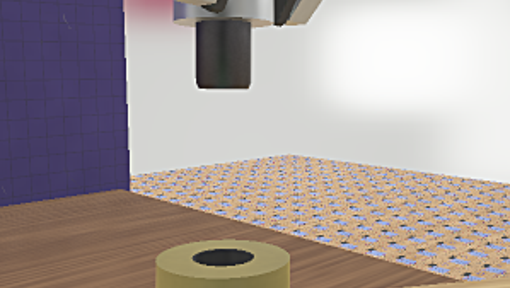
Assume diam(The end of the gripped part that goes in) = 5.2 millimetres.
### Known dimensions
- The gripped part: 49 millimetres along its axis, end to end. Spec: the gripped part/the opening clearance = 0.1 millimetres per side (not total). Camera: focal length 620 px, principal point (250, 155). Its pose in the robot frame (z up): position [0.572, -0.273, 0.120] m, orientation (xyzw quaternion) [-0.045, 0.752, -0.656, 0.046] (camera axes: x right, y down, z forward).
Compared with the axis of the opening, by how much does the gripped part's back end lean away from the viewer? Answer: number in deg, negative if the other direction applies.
2
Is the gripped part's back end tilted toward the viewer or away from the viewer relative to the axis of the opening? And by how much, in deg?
away, 2°
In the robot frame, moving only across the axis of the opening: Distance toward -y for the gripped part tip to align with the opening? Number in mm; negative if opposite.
-4
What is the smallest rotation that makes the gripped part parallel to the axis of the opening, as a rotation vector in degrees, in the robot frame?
[-2, 1, 0]
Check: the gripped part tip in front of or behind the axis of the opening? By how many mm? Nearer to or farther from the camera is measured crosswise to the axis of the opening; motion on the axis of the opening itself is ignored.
behind, 4 mm
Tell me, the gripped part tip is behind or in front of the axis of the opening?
behind
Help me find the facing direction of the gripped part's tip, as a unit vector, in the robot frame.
[0.01, 0.04, -1.00]
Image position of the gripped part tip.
(223, 88)
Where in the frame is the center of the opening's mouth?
(223, 257)
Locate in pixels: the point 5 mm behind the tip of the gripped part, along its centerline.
(223, 35)
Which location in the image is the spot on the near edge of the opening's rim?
(223, 266)
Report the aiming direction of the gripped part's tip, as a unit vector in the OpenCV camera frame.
[-0.01, 1.00, 0.09]
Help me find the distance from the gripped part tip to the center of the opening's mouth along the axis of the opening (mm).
15 mm
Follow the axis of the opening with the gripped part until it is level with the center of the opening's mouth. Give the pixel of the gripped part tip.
(226, 246)
